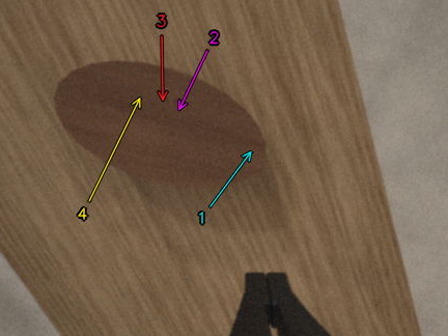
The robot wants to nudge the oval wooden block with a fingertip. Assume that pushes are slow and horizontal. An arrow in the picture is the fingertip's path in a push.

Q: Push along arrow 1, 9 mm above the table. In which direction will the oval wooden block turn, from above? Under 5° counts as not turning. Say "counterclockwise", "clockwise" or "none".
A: counterclockwise

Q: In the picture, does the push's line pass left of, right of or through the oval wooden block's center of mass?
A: Right of it

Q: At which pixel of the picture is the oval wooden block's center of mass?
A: (168, 128)

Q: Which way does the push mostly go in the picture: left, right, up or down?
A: up
